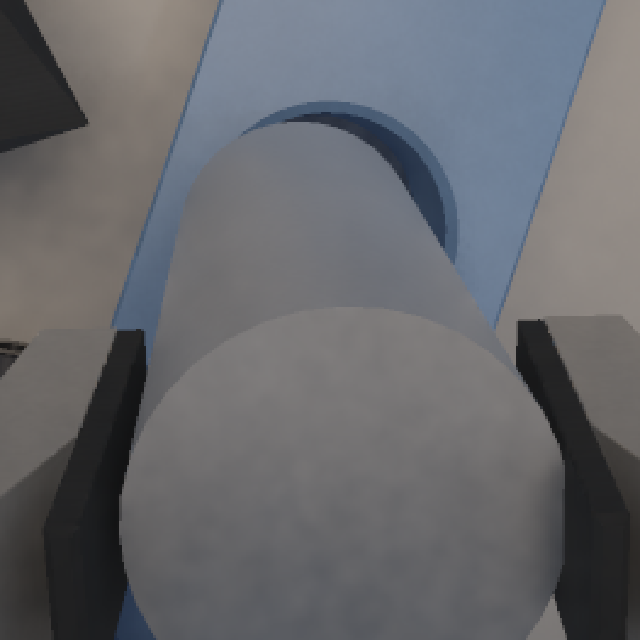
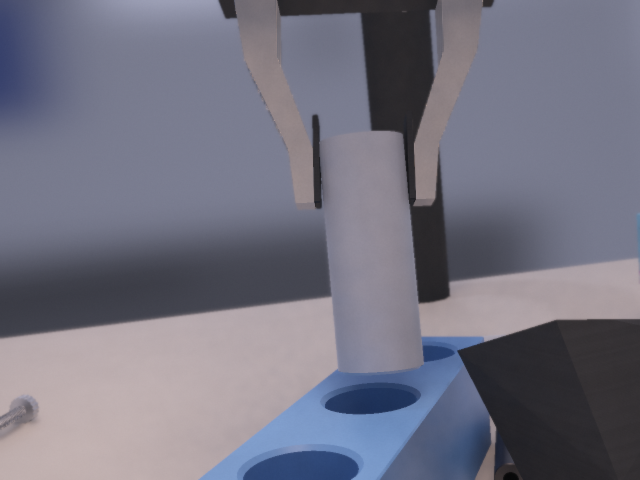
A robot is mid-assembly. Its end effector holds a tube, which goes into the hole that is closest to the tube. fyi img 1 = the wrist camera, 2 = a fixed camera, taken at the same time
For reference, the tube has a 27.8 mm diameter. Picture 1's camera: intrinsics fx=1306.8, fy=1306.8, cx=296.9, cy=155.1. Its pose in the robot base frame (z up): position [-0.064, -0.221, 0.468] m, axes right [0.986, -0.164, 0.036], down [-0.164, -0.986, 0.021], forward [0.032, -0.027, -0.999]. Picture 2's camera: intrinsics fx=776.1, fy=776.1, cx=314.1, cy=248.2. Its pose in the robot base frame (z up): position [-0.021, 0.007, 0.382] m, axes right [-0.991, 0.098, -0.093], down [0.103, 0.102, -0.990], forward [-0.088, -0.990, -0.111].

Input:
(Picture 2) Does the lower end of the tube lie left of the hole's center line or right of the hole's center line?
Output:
right

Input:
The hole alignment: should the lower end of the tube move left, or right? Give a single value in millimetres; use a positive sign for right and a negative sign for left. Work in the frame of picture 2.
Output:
-4

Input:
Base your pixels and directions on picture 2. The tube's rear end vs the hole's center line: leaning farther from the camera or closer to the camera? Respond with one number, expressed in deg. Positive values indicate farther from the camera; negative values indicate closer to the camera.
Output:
+8.8

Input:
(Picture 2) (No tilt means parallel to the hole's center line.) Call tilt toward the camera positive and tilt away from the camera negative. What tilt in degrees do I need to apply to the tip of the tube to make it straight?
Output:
-8.8°

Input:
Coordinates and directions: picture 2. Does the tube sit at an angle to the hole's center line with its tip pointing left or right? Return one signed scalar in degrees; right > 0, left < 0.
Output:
+0.2
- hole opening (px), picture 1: (328, 231)
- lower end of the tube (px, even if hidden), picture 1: (297, 236)
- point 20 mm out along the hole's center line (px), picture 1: (339, 246)
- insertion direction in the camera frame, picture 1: [-0.04, -0.02, 1.00]
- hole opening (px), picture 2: (370, 397)
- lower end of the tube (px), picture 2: (381, 369)
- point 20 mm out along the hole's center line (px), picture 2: (365, 337)
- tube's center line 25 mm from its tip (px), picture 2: (374, 292)
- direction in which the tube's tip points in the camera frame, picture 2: [0.09, 1.00, -0.04]
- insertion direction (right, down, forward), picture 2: [0.09, 0.99, 0.11]
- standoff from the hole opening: 9 mm
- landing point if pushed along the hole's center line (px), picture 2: (383, 396)
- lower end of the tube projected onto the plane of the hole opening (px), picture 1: (294, 230)
